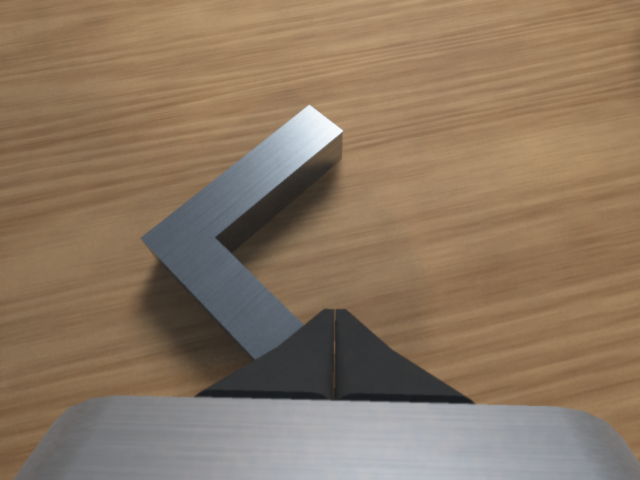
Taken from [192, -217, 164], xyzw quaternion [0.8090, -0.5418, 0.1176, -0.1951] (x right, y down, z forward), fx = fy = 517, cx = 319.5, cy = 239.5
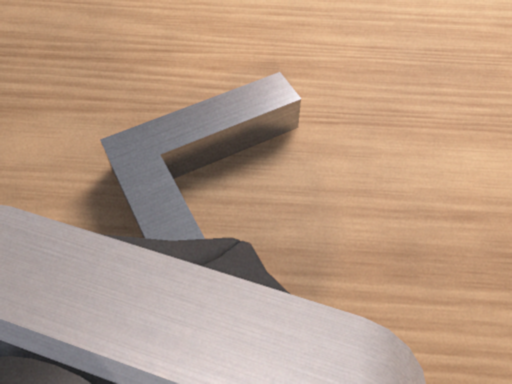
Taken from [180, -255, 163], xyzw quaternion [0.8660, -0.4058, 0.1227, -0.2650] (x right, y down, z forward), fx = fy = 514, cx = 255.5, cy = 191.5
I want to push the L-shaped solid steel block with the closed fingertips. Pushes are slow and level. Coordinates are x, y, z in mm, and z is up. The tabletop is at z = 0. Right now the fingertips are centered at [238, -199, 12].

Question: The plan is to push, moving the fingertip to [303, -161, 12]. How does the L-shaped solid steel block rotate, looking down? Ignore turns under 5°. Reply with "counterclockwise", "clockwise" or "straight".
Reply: counterclockwise

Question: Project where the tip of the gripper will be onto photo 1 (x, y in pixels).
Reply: [304, 122]

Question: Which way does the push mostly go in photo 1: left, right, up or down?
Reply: up

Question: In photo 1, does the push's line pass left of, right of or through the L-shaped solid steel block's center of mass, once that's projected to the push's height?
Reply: Right of it
